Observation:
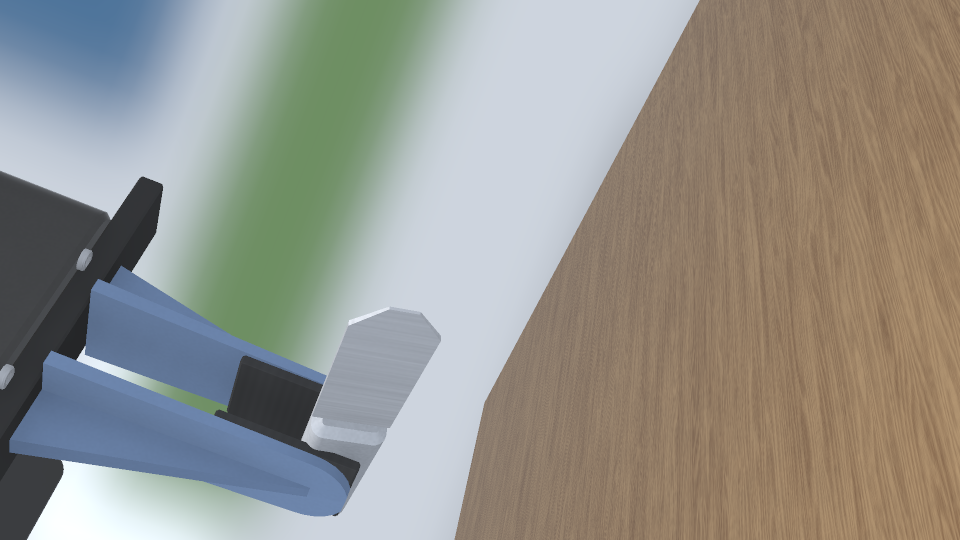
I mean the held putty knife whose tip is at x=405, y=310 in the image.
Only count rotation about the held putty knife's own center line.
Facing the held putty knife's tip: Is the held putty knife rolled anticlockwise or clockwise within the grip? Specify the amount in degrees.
Anticlockwise, 13.5°
